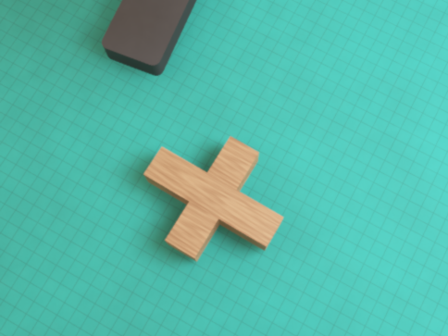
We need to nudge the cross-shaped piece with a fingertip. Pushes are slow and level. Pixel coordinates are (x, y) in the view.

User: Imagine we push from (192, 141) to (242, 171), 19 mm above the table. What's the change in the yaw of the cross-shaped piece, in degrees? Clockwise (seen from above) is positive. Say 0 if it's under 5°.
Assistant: 29
